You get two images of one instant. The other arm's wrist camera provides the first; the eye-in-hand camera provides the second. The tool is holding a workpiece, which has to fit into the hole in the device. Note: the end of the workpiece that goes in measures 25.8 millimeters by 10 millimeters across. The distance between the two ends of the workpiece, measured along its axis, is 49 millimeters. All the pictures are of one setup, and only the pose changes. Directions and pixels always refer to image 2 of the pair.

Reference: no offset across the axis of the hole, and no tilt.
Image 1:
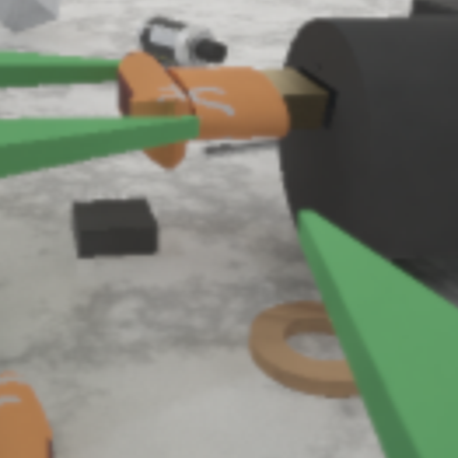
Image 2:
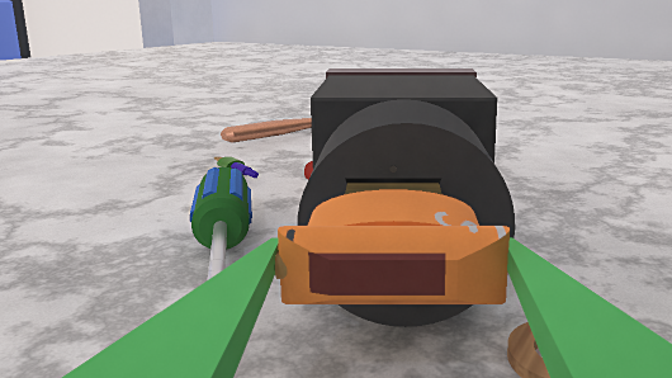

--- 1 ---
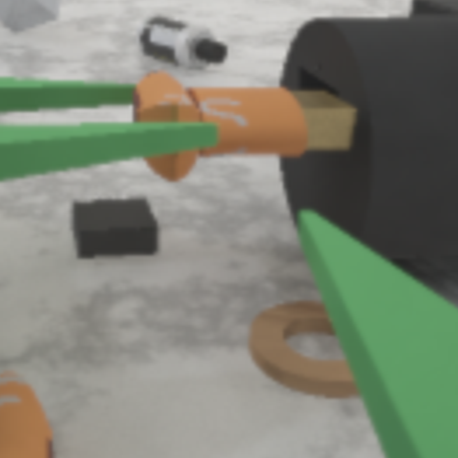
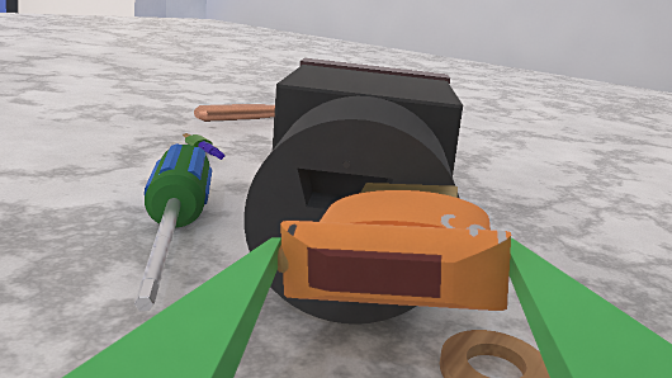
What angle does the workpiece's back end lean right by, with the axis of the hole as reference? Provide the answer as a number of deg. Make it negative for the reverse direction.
-7
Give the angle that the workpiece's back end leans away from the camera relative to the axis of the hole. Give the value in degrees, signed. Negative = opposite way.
0
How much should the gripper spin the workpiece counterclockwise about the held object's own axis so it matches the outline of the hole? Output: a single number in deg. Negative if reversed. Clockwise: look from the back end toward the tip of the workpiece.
-7
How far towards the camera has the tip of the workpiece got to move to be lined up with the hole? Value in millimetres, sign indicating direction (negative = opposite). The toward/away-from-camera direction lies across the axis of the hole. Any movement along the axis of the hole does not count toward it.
0

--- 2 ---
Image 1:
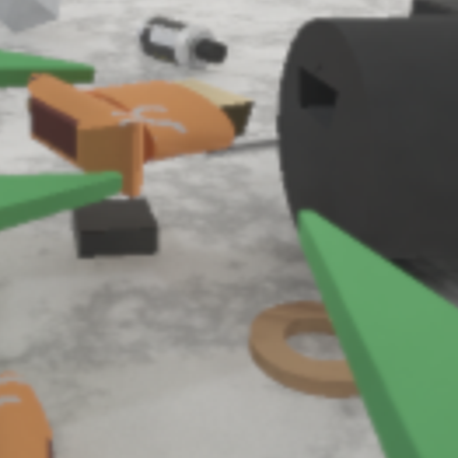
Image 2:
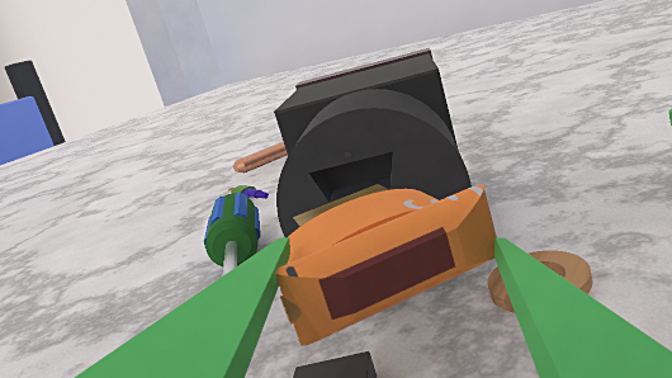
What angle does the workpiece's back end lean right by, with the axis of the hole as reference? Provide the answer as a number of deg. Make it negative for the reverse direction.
19
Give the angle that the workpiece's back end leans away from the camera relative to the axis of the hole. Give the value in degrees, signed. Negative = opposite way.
-11
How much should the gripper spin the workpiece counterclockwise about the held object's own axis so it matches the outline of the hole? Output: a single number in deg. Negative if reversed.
-1
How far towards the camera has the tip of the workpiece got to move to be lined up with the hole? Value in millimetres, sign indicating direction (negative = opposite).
4

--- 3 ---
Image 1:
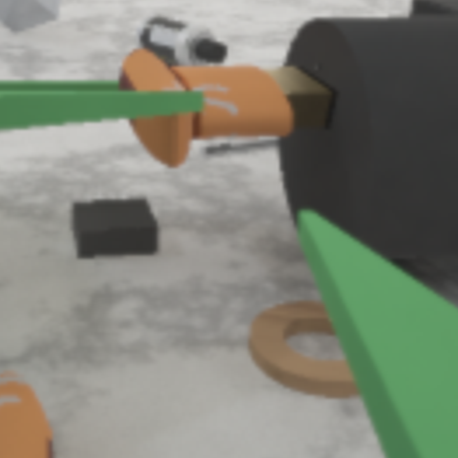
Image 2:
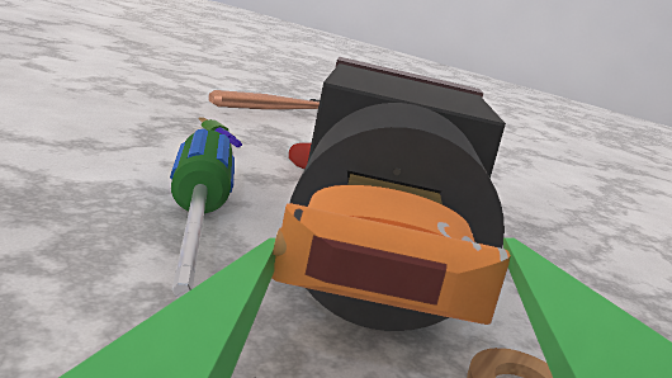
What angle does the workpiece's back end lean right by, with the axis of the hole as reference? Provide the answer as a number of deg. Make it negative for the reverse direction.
0
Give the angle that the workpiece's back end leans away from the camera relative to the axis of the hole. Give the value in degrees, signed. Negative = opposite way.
0
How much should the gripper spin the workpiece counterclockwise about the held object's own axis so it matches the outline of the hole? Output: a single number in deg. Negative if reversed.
0
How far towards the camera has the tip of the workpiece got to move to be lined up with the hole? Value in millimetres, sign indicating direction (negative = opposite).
0
